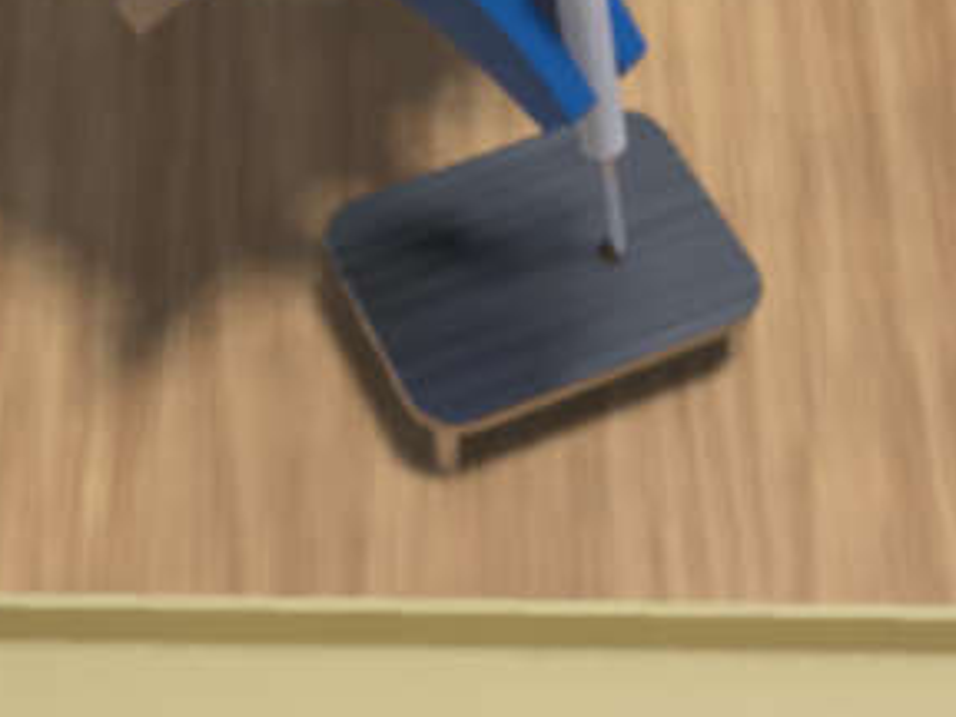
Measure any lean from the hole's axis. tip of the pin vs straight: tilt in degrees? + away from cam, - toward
-4°
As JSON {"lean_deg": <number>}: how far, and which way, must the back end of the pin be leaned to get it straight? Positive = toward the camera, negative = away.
{"lean_deg": 4}
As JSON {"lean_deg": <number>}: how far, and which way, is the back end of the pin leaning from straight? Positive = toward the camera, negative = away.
{"lean_deg": -4}
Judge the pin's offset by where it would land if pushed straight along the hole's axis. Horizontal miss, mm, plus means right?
1.8 mm
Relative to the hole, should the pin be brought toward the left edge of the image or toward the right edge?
It should be brought toward the left edge.
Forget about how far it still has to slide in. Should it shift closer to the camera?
No
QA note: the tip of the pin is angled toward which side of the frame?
Right
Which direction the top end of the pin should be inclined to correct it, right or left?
It should be inclined to the right.
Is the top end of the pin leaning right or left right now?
Left
